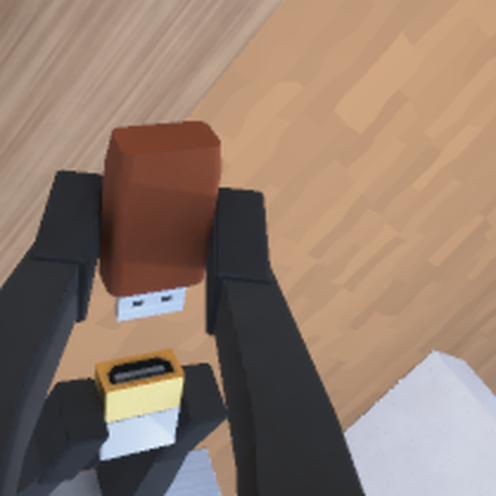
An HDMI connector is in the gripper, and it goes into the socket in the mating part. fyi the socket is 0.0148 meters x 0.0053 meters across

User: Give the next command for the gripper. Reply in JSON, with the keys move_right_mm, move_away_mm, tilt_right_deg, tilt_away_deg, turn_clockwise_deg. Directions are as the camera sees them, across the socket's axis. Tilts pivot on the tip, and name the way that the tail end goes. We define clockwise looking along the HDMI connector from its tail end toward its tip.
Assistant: {"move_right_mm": -0.1, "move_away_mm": 0.2, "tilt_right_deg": 0, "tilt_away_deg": 0, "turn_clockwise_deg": 0}
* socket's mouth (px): (139, 369)
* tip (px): (146, 309)
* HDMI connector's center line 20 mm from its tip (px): (155, 232)
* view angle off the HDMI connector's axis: 47°
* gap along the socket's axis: 18.4 mm
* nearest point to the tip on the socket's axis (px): (146, 308)
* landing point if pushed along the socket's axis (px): (140, 370)
